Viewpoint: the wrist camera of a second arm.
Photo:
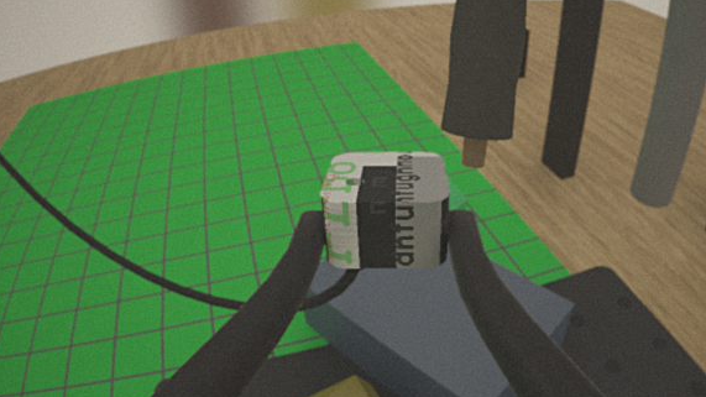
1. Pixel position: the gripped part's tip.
[472, 164]
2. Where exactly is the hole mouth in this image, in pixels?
[354, 181]
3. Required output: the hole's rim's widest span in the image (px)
19
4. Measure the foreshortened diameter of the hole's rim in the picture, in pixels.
8
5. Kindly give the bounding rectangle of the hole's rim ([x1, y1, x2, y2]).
[345, 177, 364, 185]
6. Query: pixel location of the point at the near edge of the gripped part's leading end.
[474, 168]
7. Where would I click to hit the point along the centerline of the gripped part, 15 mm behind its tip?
[484, 65]
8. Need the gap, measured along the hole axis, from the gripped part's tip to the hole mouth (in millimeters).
15.8
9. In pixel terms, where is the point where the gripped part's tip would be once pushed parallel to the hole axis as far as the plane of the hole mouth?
[466, 253]
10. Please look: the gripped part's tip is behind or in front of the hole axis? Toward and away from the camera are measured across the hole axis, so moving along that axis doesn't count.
In front
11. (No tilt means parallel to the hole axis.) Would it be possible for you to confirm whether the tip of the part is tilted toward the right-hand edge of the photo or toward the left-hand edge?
It is tilted toward the left-hand edge.
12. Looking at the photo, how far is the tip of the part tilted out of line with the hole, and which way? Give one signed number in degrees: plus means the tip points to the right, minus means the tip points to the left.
-5°
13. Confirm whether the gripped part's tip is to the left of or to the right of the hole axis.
Right
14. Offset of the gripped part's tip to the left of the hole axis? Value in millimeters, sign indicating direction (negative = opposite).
-20.9
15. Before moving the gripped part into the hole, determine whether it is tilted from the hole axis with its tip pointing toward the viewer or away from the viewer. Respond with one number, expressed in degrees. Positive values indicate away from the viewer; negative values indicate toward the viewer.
-7
